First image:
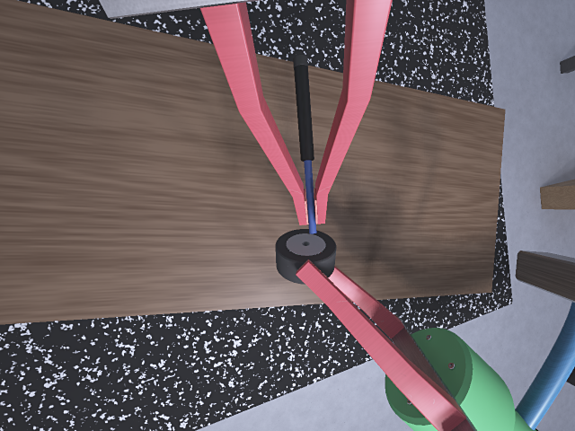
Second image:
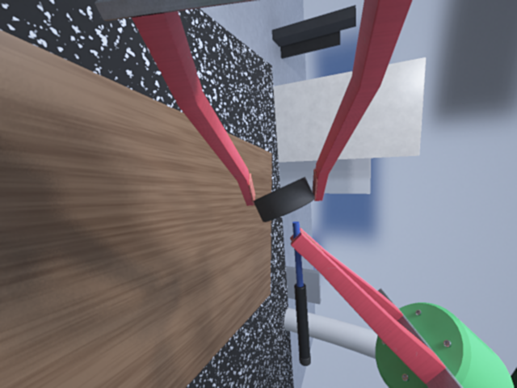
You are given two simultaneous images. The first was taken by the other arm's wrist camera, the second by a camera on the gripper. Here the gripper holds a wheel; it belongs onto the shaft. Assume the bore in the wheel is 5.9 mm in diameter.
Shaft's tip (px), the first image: (312, 233)
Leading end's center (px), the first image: (305, 243)
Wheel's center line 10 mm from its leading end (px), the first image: (305, 254)
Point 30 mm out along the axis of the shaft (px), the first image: (315, 272)
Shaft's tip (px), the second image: (295, 222)
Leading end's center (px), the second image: (288, 210)
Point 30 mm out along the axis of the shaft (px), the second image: (293, 184)
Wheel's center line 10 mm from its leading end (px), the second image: (283, 198)
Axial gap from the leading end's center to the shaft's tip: 8.7 mm
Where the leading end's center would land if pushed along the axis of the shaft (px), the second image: (289, 220)
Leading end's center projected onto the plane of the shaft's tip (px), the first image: (305, 232)
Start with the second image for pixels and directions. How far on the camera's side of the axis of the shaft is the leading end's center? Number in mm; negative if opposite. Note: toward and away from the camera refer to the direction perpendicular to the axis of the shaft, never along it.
-5.7
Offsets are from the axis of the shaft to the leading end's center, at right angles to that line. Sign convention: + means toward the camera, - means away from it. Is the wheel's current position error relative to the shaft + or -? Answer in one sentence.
The error is -.
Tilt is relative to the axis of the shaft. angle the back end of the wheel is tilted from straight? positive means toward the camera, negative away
-5°
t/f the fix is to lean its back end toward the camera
true
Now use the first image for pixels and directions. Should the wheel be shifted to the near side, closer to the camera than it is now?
Yes
